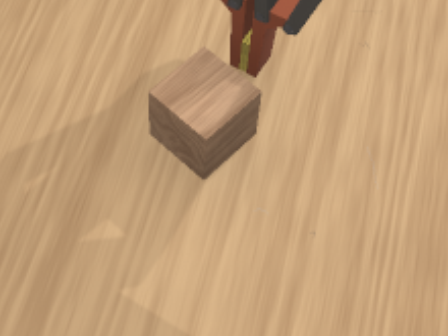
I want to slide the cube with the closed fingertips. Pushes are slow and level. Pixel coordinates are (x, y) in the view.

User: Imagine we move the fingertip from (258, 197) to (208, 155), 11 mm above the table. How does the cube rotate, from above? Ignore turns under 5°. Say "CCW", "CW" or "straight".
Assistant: CW
